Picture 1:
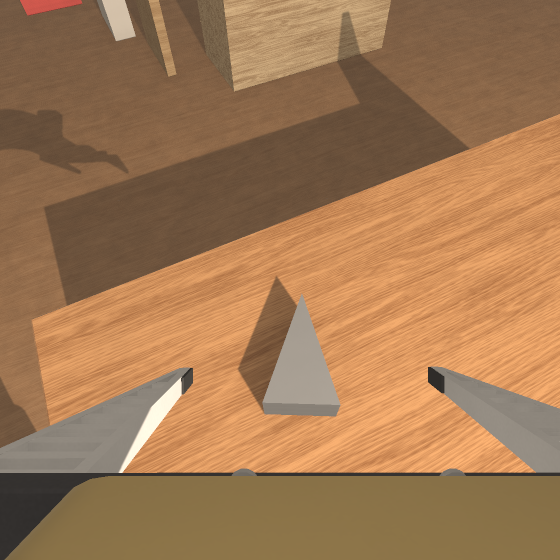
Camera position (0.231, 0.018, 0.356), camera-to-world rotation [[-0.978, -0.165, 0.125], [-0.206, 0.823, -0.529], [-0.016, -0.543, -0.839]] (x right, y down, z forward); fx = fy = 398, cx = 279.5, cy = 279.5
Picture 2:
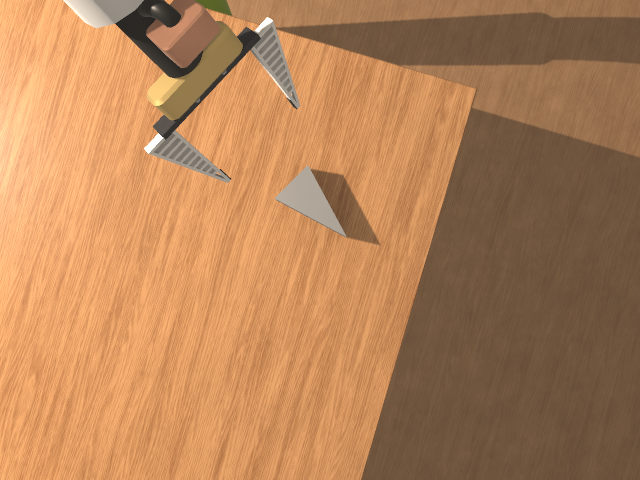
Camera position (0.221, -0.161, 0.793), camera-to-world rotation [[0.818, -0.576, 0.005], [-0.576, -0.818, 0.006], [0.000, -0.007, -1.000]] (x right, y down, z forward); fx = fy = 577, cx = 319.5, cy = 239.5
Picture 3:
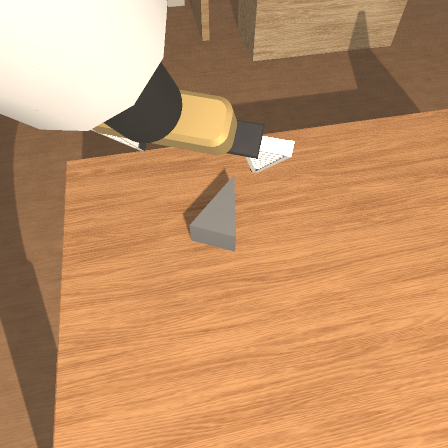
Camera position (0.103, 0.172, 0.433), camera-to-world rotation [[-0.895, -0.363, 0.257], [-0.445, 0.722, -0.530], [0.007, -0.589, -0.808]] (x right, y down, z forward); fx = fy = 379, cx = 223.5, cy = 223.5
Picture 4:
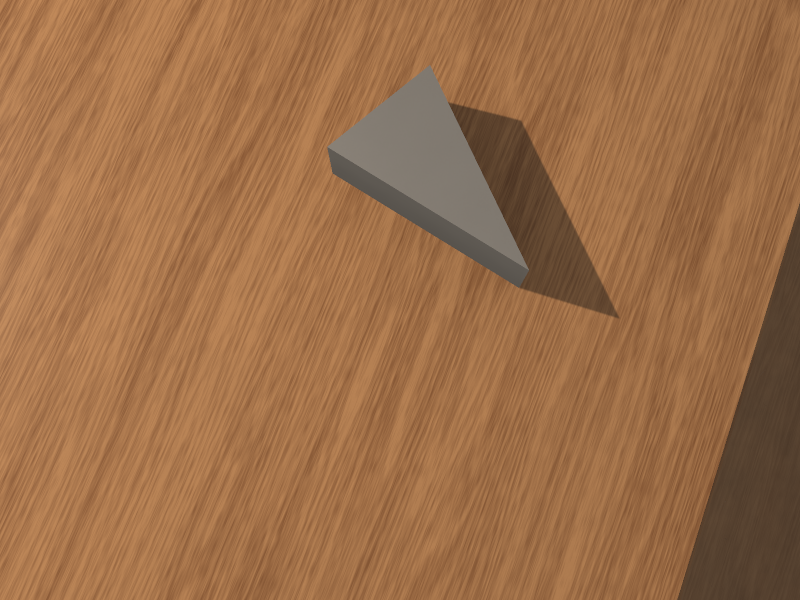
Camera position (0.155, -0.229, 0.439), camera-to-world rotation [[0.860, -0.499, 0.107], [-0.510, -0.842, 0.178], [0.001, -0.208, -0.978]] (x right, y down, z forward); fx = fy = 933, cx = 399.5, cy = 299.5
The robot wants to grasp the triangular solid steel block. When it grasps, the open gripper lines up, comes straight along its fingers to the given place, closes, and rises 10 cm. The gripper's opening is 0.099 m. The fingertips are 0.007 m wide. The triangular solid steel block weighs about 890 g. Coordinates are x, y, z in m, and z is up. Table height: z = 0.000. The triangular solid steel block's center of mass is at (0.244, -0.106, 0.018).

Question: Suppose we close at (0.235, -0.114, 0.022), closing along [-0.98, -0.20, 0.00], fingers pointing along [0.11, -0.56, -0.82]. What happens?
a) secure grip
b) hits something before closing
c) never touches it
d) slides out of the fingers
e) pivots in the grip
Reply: a
